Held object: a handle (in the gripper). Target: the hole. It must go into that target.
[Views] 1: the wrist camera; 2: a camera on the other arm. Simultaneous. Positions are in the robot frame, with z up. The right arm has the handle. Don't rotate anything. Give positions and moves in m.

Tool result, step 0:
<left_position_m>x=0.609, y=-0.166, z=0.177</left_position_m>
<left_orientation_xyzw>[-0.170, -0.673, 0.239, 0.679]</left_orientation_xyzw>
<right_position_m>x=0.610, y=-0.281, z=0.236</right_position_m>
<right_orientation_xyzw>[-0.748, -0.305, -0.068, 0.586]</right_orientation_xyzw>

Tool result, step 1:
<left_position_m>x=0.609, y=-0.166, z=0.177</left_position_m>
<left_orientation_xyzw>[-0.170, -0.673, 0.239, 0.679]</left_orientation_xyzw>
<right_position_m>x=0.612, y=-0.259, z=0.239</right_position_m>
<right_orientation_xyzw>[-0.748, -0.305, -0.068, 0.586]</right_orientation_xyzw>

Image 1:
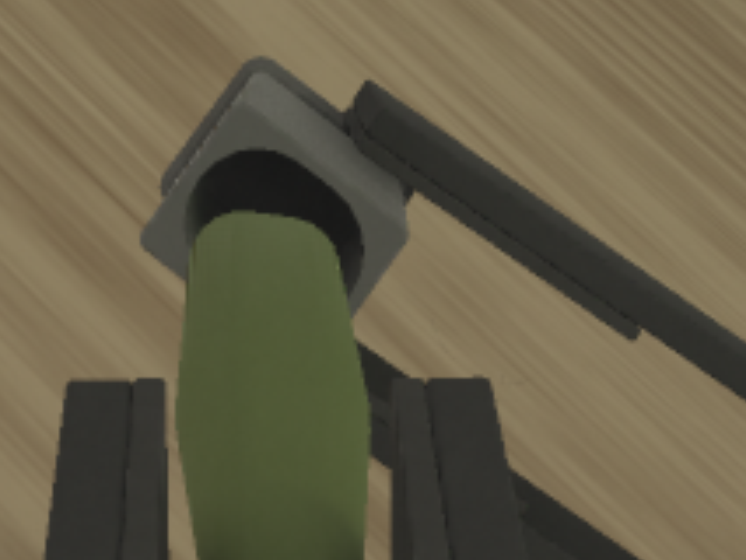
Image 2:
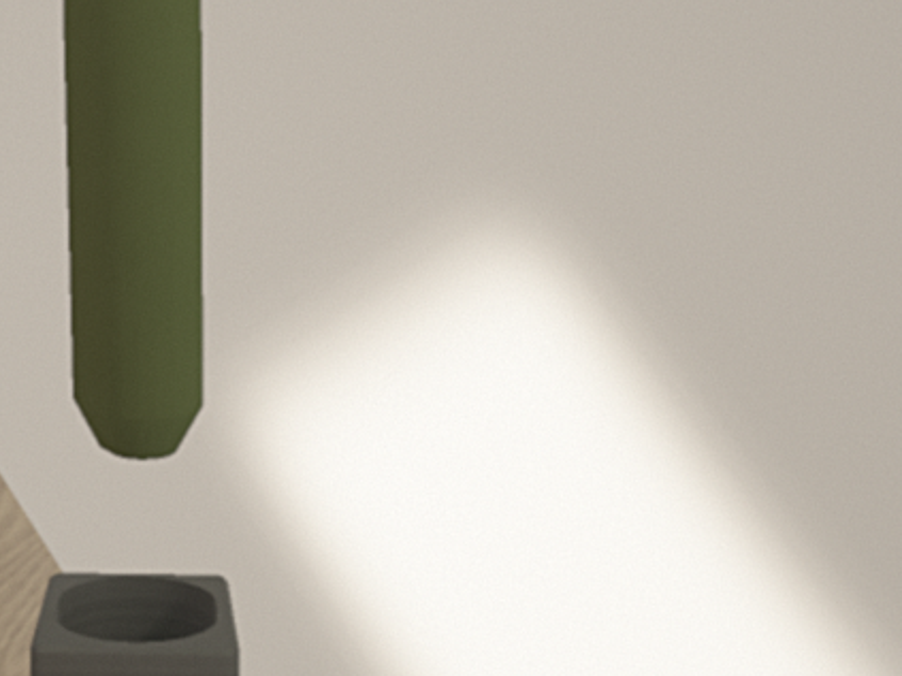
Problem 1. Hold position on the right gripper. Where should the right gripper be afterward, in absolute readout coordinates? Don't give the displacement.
x=0.612, y=-0.259, z=0.239

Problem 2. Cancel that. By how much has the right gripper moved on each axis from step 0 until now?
x=0.002, y=0.022, z=0.003
